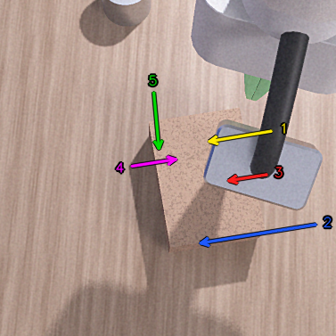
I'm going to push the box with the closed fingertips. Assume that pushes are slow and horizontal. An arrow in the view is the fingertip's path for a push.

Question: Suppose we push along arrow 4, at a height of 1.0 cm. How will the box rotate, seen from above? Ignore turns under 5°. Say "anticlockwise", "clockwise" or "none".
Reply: clockwise
